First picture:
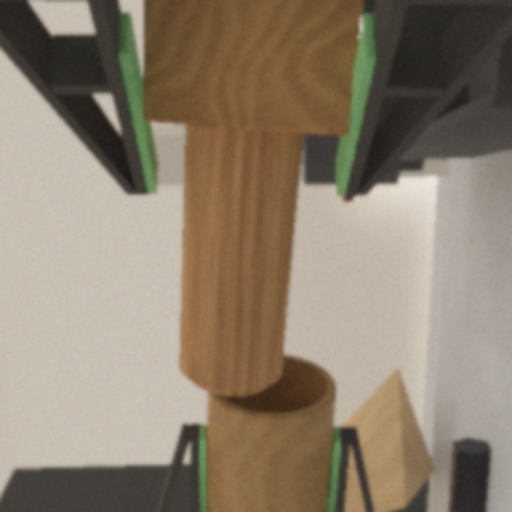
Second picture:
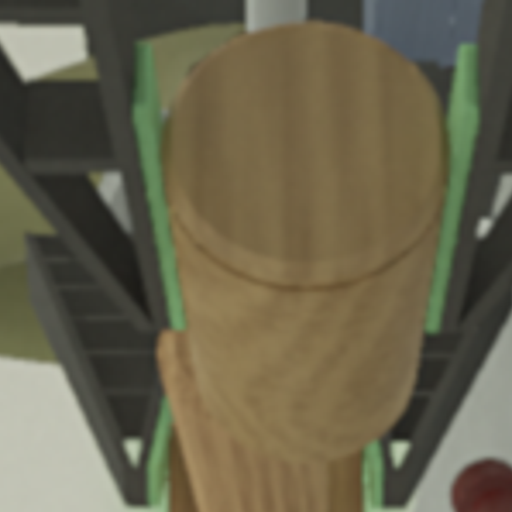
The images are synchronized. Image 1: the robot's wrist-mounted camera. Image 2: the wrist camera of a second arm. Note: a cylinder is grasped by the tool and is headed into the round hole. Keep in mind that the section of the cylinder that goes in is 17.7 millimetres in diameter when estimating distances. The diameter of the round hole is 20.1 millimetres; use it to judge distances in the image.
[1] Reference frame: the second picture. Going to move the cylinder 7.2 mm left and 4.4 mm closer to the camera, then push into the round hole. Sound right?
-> Not yet. That move goes the wrong way. Swing the cylinder's back end 2.3° left and 3.5° farther from the camera, pivoting on its leading end. Move the cylinder 7.2 mm right and 4.4 mm closer to the camera. Then push it straight in.
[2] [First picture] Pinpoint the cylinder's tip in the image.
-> [230, 377]
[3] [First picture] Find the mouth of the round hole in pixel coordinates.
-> [271, 383]
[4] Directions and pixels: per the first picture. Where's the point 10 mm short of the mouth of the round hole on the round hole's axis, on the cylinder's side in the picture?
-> [273, 332]
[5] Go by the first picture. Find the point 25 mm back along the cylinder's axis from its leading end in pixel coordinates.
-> [238, 236]
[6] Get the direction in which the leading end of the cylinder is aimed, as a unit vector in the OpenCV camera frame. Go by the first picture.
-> [-0.07, 0.86, 0.51]
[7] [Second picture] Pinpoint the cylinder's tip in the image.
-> [237, 340]
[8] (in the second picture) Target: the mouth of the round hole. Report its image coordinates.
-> [305, 361]
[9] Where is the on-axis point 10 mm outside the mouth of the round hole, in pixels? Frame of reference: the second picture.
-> [305, 402]
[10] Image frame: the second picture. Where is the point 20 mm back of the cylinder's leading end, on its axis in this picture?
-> [251, 427]
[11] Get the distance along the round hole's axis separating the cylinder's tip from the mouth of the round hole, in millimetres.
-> 3.3
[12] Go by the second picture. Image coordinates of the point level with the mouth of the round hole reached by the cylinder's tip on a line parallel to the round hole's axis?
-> [235, 325]
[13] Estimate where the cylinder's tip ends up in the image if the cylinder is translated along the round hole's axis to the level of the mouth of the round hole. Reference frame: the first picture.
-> [230, 394]
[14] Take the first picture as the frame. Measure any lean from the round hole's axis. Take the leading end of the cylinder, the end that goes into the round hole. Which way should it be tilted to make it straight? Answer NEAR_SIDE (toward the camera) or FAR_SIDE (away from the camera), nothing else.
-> FAR_SIDE
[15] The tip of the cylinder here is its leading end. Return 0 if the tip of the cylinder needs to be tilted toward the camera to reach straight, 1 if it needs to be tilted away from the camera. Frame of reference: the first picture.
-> 1
